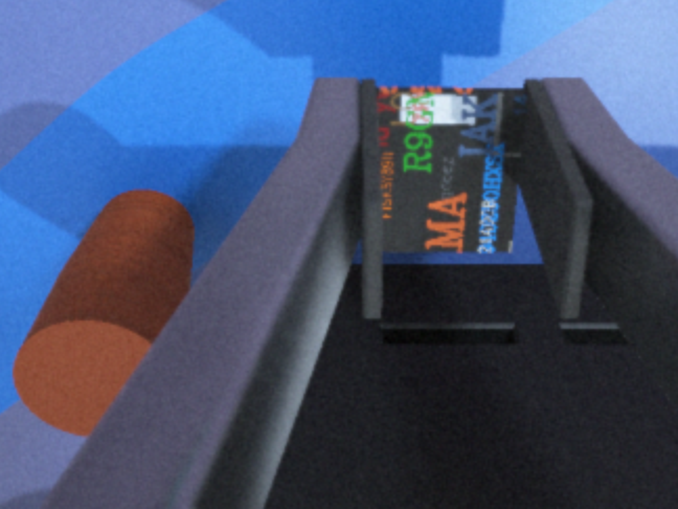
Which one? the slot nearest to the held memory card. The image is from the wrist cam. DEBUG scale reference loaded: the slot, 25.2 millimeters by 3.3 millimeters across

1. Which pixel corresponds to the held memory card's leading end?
(441, 248)
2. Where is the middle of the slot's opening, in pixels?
(448, 333)
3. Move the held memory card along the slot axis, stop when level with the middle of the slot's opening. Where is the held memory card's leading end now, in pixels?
(436, 353)
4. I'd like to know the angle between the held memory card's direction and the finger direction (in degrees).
90
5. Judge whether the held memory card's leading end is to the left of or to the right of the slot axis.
Left
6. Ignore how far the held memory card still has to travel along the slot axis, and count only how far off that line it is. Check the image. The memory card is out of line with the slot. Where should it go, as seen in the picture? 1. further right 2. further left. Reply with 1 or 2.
1
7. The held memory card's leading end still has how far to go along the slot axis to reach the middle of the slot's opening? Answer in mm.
24 mm
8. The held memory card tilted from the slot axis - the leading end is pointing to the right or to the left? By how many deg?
1° left
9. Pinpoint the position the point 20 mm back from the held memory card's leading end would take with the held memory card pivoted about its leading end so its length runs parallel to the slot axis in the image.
(446, 152)
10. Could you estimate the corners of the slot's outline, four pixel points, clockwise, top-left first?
(382, 326), (512, 326), (516, 341), (383, 341)
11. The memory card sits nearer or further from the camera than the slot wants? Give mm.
Nearer, 4 mm.
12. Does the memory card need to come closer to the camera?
No.
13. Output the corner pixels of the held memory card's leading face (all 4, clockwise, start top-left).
(372, 243), (508, 244), (511, 253), (373, 252)
